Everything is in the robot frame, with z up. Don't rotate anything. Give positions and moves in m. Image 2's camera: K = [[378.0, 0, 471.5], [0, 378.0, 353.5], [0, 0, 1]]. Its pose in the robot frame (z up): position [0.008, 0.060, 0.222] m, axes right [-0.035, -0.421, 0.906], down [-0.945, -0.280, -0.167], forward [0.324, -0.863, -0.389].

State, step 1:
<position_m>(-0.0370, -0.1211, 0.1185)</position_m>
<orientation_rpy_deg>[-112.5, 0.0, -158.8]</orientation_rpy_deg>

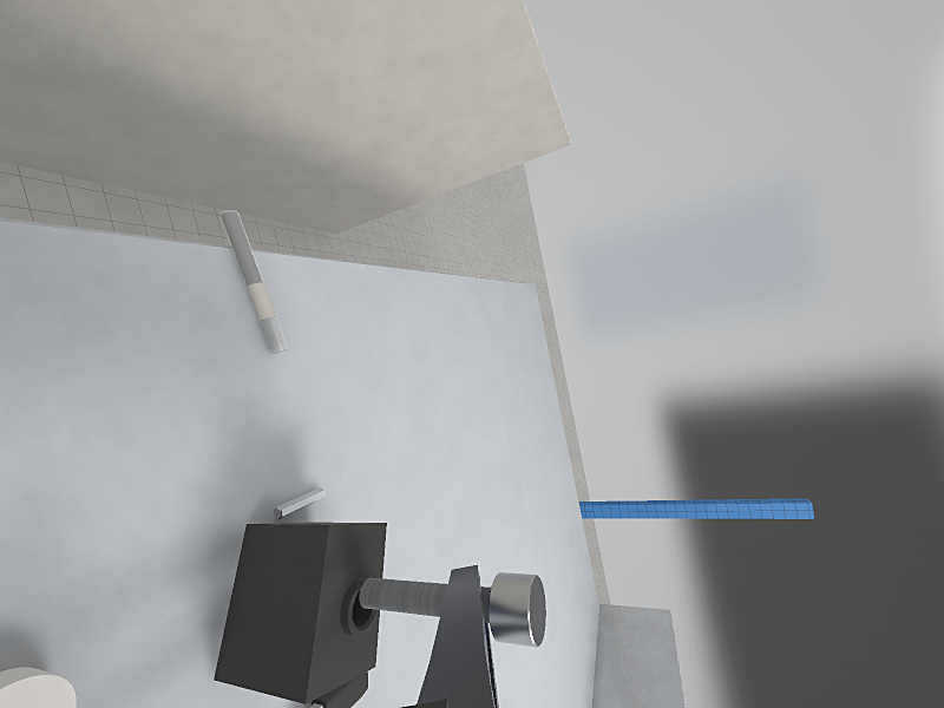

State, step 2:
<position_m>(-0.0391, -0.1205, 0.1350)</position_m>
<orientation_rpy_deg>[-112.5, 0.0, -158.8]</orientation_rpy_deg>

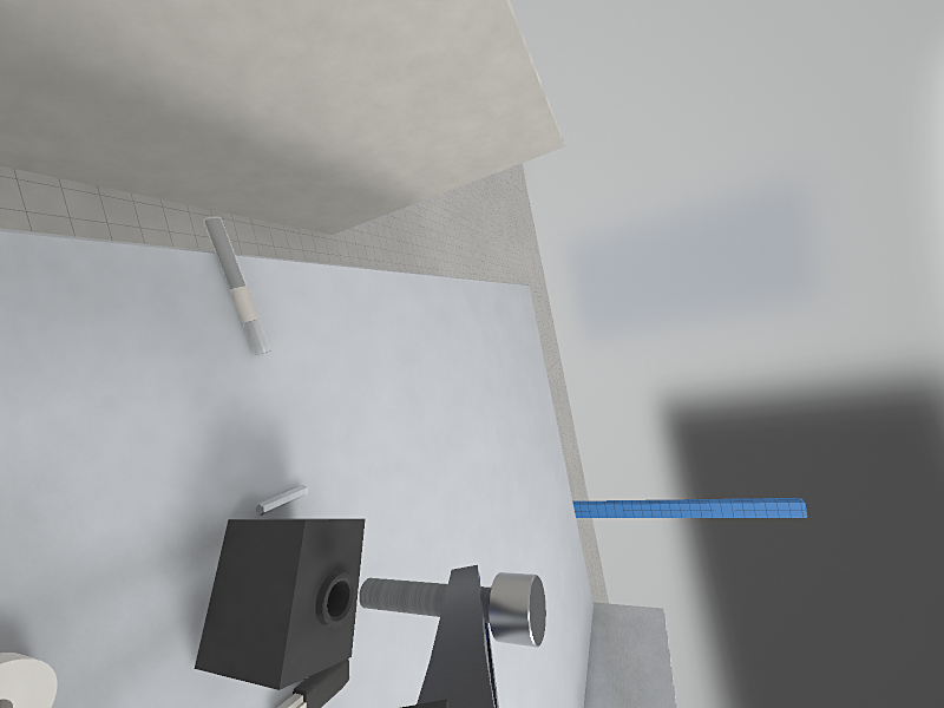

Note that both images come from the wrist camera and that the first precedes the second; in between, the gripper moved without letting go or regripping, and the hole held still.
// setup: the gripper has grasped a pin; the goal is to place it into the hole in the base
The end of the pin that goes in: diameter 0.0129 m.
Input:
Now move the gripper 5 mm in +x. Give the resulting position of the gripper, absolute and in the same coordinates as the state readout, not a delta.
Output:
(-0.0341, -0.1205, 0.1350)
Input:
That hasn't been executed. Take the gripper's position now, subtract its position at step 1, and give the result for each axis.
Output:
(-0.0021, 0.0006, 0.0165)
